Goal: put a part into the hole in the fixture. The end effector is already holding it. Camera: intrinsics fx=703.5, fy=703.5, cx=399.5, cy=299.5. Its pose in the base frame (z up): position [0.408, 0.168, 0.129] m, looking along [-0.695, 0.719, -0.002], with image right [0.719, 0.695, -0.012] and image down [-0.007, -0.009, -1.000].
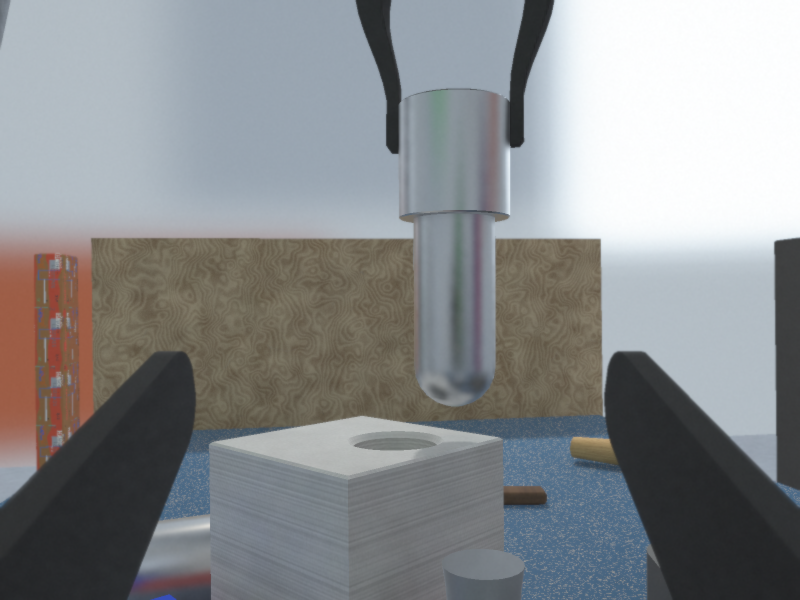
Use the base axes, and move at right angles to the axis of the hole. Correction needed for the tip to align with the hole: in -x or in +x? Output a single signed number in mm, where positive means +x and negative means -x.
-10.5
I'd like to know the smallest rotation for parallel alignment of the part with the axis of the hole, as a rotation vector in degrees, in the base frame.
[1, 0, 0]
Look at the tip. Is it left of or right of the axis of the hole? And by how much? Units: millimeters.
right, 20.3 mm
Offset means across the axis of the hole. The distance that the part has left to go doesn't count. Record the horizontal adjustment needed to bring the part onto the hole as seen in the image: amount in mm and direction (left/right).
20.3 mm left
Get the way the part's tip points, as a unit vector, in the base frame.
[0.00, -0.01, -1.00]
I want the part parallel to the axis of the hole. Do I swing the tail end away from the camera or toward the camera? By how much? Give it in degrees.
0°
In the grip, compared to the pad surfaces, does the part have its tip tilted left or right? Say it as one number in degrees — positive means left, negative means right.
0
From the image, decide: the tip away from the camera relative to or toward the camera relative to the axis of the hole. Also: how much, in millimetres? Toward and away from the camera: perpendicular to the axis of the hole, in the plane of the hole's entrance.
away, 6.9 mm
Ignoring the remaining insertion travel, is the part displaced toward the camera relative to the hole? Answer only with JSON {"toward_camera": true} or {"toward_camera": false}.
{"toward_camera": false}
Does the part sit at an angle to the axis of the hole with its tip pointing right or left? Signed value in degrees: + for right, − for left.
0
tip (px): (454, 405)
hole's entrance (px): (395, 440)
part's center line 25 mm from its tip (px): (454, 332)
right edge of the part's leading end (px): (462, 405)
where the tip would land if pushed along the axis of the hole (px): (455, 435)
